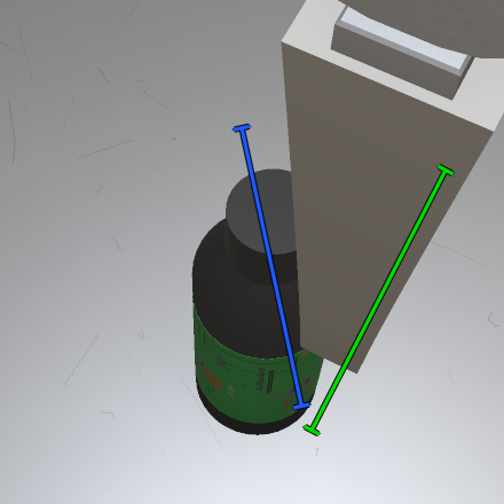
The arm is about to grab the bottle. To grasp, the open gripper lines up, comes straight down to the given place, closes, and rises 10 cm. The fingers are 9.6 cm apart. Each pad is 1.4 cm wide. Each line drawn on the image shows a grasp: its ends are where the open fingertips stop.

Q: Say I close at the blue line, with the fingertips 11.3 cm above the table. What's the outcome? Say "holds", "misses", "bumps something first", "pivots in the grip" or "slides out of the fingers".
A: holds
